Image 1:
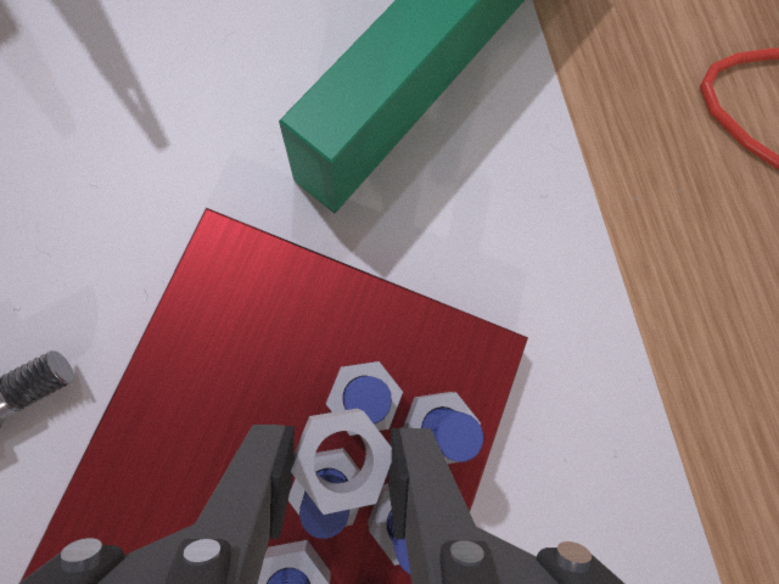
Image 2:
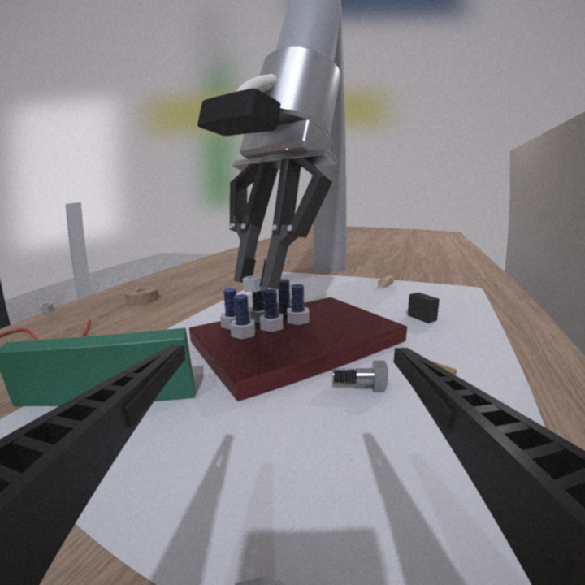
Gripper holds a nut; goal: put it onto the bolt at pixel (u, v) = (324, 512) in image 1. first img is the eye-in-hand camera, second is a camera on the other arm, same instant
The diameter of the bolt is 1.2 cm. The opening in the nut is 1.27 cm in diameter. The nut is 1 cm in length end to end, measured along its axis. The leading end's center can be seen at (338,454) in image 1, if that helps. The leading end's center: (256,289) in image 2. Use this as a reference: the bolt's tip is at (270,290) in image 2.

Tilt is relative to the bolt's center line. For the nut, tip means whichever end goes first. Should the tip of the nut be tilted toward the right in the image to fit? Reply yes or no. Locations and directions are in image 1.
yes
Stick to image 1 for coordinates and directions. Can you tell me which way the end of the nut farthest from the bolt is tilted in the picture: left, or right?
Right
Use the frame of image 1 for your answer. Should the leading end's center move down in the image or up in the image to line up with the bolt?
Down
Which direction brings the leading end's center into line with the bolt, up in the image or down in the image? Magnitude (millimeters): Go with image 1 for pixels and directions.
13.3 mm down
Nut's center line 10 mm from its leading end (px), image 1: (343,461)
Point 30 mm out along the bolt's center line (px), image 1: (317,554)
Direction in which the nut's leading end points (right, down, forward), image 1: [-0.21, 0.17, 0.96]
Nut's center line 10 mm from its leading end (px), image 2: (255,277)
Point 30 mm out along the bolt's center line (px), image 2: (268,255)
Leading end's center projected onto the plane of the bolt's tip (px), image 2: (256,293)
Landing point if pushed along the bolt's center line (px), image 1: (339,452)
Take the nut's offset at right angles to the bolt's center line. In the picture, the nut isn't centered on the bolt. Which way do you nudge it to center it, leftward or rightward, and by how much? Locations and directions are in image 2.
Rightward, 11.3 mm
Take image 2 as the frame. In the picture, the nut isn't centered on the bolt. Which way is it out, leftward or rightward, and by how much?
Leftward, 11.3 mm
